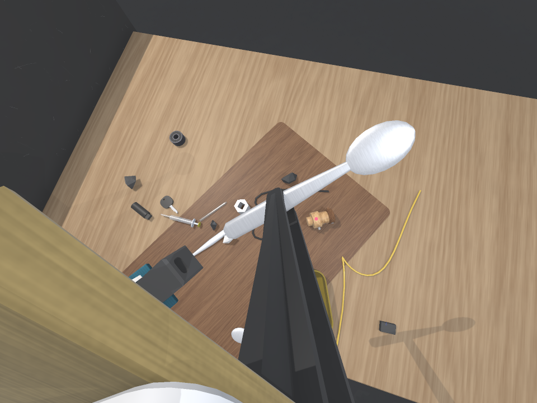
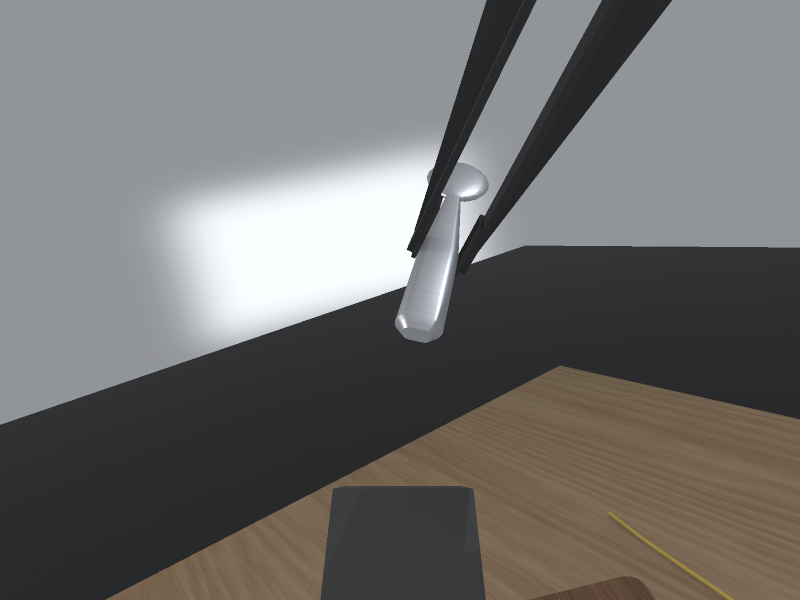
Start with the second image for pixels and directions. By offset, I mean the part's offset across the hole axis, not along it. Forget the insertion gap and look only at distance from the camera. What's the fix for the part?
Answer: Move it away from the camera.
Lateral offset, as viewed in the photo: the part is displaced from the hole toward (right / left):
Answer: Right
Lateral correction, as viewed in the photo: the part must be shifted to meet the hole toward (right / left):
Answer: Left
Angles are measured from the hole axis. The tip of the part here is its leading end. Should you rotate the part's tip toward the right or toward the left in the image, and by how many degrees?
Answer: Toward the right, 10.1°
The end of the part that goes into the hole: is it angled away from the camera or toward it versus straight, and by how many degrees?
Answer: Toward the camera, 3.8°
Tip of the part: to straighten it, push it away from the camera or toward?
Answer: Away
